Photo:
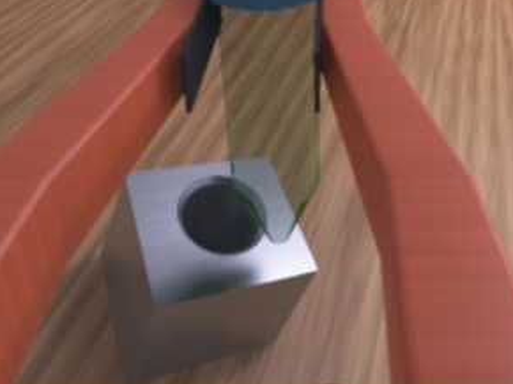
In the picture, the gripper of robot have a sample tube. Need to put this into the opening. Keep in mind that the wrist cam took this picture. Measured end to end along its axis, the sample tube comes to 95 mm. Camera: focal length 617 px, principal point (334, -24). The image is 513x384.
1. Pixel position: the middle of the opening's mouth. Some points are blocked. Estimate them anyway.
(223, 213)

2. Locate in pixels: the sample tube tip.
(279, 235)

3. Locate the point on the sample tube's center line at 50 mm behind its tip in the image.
(272, 103)

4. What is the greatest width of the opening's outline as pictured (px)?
80 px

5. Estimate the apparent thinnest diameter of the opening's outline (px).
67 px

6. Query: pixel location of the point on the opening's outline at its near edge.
(206, 244)

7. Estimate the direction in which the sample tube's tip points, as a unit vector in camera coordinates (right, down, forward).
[0.00, 0.91, 0.42]

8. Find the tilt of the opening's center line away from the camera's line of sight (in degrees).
39°

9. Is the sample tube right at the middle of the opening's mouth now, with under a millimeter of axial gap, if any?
no

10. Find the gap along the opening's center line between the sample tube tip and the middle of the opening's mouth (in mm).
12.1 mm

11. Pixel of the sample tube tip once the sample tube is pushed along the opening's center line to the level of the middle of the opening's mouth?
(267, 258)

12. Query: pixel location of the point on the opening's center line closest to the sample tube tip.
(233, 189)

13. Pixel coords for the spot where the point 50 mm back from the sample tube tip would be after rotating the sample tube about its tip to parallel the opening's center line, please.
(337, 123)

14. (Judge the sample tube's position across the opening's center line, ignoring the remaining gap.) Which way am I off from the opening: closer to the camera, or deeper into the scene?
Closer to the camera.

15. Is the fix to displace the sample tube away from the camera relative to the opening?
Yes

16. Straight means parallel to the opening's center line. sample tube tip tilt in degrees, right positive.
22

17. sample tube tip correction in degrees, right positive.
-22

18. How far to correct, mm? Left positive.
19.3 mm
